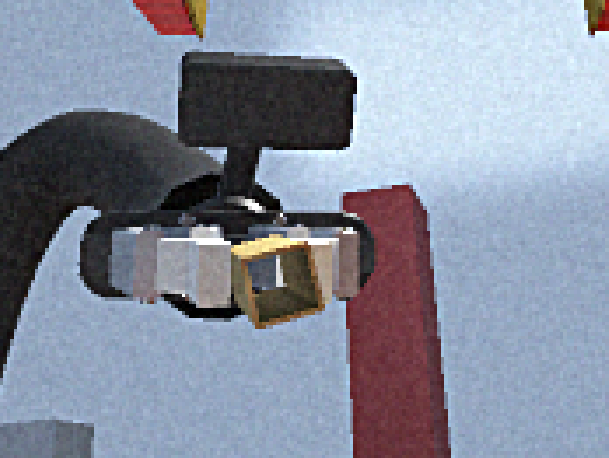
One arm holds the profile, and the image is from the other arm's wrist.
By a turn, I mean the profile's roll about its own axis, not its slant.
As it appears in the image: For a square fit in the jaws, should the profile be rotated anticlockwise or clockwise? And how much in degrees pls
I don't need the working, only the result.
14° clockwise
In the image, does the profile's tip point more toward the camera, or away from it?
Toward
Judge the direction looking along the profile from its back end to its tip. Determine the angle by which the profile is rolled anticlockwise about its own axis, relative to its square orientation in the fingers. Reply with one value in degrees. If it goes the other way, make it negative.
-14
